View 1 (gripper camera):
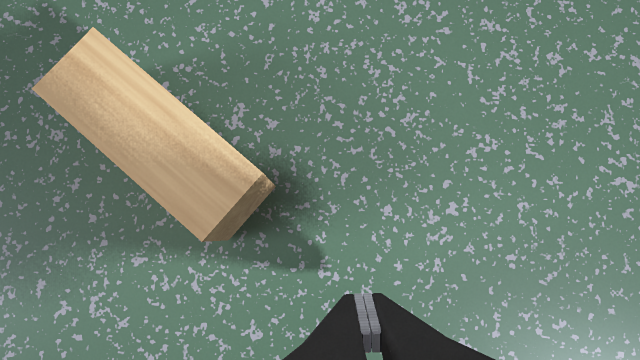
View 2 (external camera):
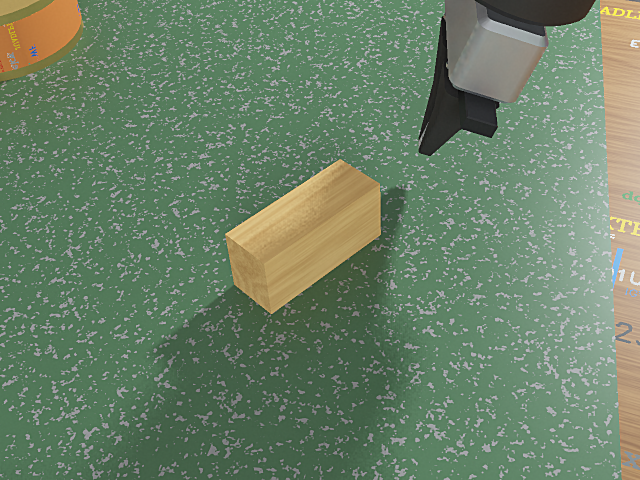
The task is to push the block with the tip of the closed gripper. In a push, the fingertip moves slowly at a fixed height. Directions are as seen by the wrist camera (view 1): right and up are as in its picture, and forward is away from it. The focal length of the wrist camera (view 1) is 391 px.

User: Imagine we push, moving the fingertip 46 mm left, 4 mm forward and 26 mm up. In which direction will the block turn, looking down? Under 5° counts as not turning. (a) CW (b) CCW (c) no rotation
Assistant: a

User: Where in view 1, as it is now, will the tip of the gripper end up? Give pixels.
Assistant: (194, 204)
